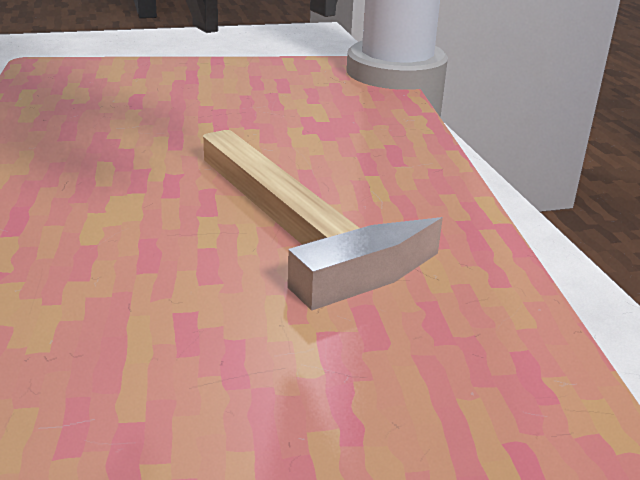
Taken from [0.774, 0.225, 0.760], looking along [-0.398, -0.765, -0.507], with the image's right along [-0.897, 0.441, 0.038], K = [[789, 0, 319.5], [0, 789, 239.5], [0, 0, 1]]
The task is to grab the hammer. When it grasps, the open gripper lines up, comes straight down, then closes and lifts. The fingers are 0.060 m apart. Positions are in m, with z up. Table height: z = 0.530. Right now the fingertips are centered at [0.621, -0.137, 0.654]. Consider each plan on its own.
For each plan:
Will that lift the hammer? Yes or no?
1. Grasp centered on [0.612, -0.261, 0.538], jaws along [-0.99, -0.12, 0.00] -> No
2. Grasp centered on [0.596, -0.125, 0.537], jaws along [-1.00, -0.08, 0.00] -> Yes
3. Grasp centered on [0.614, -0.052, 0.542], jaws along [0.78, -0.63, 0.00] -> No
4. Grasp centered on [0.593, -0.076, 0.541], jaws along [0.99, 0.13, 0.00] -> No
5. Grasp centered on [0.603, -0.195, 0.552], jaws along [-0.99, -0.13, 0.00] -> No
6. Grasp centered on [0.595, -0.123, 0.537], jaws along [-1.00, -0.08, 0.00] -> Yes
